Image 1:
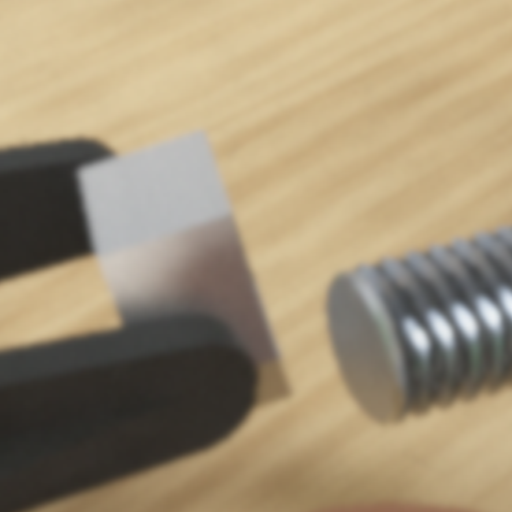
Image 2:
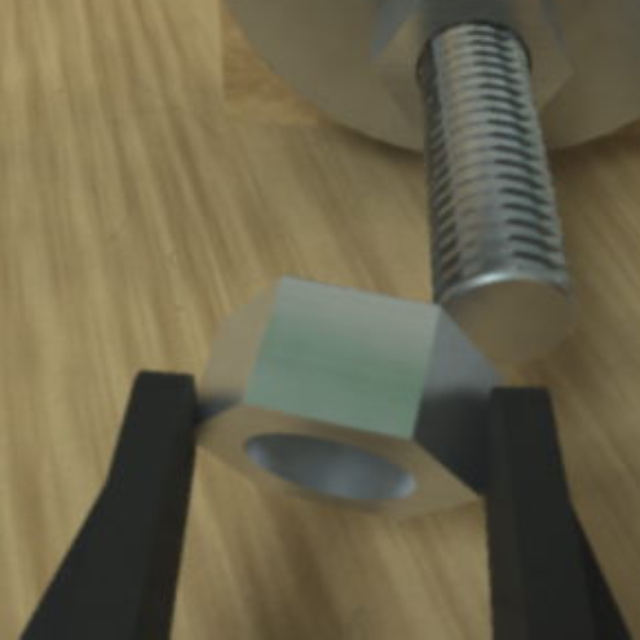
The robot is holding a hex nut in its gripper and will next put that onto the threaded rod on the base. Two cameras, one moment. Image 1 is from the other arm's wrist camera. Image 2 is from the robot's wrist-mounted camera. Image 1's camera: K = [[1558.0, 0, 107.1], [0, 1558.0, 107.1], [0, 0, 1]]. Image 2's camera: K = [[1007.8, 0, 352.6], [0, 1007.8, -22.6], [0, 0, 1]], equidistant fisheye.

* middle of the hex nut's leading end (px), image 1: [250, 262]
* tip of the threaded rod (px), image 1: [358, 349]
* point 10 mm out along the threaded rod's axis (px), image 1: [263, 376]
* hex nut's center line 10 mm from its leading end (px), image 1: [158, 293]
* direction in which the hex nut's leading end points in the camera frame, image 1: [0.95, -0.32, -0.05]
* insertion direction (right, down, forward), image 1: [0.94, -0.22, 0.25]
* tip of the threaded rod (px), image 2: [506, 324]
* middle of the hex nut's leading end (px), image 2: [360, 348]
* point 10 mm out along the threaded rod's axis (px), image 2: [514, 397]
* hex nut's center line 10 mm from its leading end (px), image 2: [337, 436]
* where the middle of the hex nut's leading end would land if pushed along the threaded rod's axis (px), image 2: [361, 315]
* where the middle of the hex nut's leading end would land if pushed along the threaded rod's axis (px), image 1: [290, 251]

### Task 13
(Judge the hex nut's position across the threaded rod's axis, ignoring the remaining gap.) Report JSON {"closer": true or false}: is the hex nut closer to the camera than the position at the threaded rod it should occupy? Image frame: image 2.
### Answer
{"closer": true}

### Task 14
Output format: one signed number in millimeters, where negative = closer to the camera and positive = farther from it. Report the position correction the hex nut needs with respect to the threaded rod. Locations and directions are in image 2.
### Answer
2.8

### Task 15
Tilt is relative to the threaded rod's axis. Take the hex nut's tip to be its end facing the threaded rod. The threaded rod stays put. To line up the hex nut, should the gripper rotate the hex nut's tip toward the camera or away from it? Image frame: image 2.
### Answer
Rotate the tip 13° away from the camera.

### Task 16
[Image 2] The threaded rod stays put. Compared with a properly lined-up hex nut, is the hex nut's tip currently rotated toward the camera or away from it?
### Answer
The tip is rotated 13° toward the camera.

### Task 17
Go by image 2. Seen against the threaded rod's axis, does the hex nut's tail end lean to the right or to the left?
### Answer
left
